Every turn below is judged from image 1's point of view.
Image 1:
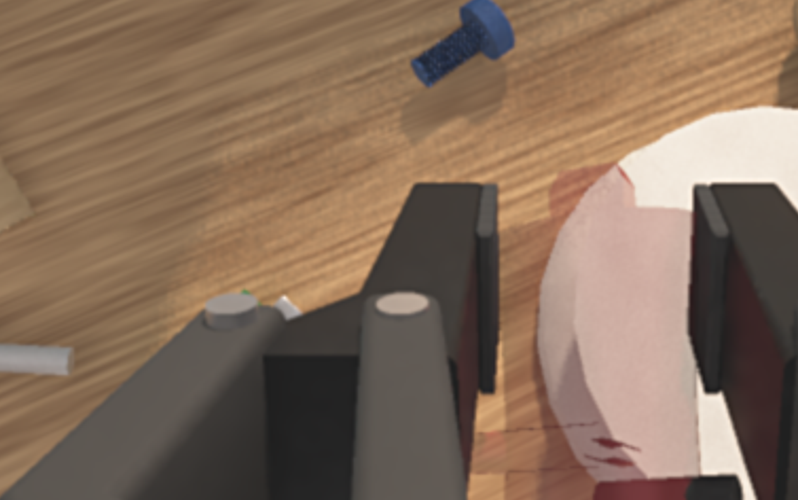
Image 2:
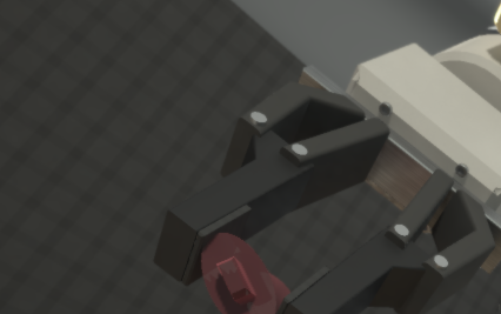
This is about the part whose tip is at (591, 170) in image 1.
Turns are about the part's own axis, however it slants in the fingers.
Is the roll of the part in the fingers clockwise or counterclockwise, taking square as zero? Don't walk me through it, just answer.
Counterclockwise

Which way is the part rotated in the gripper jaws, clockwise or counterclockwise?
Counterclockwise
